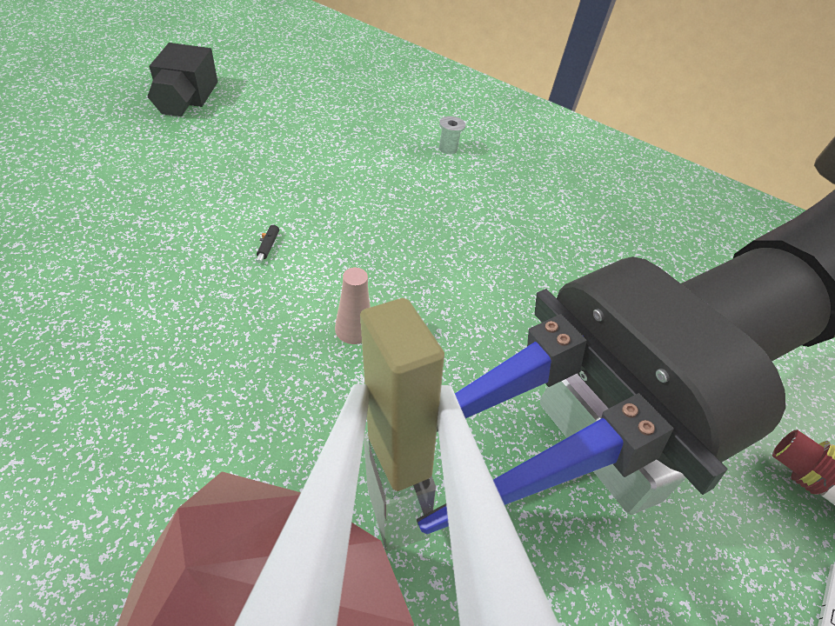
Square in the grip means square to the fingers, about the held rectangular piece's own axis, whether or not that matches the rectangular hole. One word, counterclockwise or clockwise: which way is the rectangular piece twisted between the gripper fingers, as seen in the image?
counterclockwise

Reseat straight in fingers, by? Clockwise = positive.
+25.3°

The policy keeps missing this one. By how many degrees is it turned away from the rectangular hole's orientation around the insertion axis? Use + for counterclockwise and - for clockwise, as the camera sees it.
6.9°
